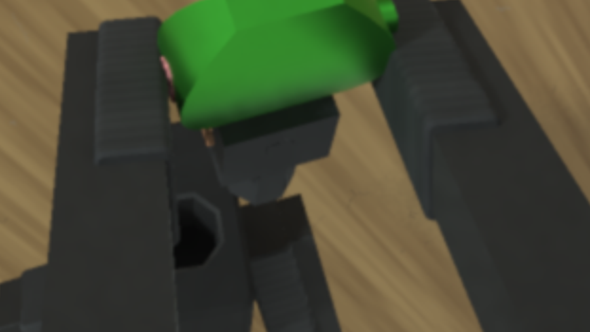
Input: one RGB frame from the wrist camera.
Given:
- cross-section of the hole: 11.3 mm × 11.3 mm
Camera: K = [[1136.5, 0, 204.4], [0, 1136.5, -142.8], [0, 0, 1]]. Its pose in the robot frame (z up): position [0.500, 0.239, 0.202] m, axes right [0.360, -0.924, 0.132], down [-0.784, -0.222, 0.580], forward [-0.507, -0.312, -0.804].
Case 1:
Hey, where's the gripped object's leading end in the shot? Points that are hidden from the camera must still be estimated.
(257, 171)

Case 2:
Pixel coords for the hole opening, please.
(184, 231)

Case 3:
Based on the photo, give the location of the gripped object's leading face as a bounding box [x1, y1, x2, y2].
[224, 139, 290, 203]

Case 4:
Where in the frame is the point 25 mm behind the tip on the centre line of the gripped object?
(267, 108)

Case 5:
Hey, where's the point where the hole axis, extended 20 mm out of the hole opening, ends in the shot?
(182, 188)

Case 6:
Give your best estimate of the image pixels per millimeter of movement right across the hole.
6.1

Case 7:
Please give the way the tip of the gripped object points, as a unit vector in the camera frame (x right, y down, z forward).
[-0.02, 0.58, 0.81]

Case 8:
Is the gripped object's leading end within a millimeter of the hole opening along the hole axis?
no

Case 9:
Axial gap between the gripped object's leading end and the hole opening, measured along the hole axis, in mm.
9.8 mm

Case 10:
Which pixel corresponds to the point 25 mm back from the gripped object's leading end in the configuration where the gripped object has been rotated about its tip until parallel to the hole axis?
(264, 106)

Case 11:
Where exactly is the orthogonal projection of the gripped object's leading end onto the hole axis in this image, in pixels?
(183, 211)

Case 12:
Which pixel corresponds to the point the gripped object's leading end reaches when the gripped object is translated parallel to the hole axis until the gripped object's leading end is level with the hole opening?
(255, 192)

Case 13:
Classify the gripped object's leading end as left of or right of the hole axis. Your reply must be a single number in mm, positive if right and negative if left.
11.7

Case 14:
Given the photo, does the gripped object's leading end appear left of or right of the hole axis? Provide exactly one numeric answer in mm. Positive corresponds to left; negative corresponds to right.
-11.7

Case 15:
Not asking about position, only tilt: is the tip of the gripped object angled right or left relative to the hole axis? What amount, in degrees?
1 degree left

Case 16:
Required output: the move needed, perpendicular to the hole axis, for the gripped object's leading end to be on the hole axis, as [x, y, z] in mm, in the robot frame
[-6.5, 11.1, 4.6]

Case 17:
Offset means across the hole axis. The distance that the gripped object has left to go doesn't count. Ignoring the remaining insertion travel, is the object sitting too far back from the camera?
Yes.

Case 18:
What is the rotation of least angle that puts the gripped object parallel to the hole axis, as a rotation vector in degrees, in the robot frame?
[-1, 1, 1]

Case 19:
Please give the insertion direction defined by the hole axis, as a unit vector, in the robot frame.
[-0.87, -0.38, -0.30]

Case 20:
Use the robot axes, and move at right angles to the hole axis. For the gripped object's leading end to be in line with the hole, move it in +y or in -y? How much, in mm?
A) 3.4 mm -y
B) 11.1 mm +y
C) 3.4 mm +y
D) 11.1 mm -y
B

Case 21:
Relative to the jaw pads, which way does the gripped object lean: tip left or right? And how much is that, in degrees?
1 degree left

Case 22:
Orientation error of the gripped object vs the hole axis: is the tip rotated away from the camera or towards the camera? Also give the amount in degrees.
1 degree away
